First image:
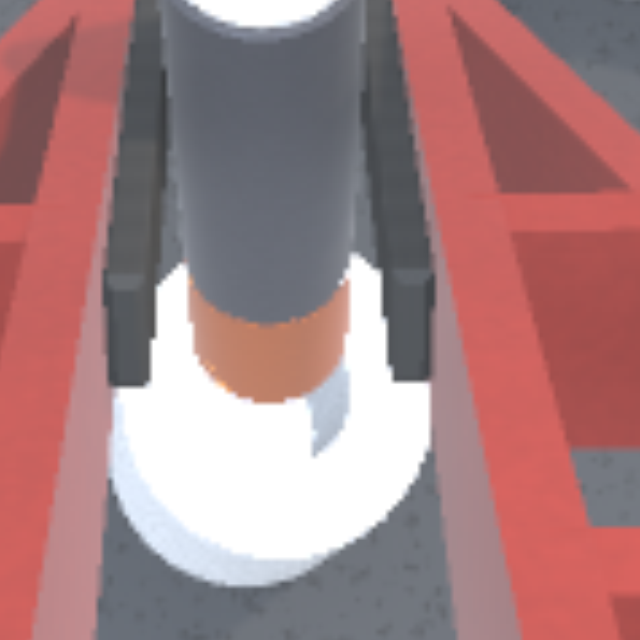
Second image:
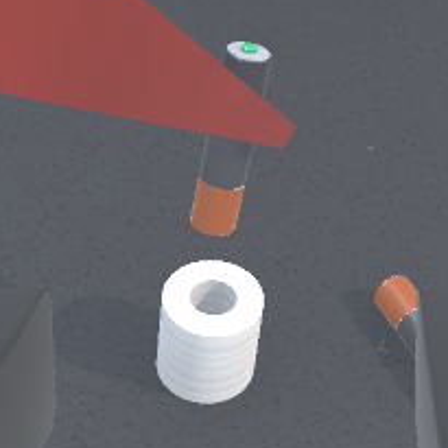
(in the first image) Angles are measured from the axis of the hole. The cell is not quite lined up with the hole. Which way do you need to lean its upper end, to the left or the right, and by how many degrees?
To the right, 7°
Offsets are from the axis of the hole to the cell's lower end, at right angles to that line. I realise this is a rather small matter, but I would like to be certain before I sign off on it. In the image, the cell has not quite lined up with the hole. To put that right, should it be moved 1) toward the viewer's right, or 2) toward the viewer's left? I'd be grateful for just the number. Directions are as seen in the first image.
1
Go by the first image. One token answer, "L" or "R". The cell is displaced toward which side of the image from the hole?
L
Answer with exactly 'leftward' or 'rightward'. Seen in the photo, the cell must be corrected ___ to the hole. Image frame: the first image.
rightward
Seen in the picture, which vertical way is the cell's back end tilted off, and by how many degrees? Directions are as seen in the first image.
Up, 13°
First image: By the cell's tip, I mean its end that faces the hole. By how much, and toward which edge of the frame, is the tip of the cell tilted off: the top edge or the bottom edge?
13° toward the bottom edge
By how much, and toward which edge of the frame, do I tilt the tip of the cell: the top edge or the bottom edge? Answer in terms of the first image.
13° toward the top edge
